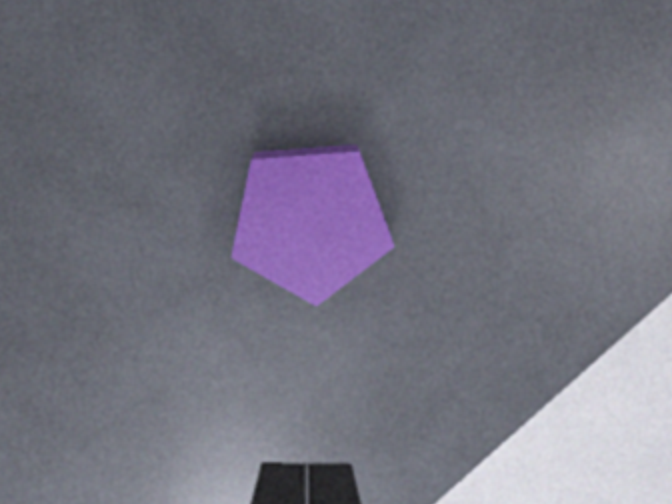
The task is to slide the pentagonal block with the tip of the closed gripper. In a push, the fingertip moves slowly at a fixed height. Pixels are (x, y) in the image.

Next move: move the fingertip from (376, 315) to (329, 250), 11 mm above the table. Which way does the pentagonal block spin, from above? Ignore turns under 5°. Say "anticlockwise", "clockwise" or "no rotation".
no rotation

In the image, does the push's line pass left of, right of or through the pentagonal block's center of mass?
Through it

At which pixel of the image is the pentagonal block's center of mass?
(310, 221)

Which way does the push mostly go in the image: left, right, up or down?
up
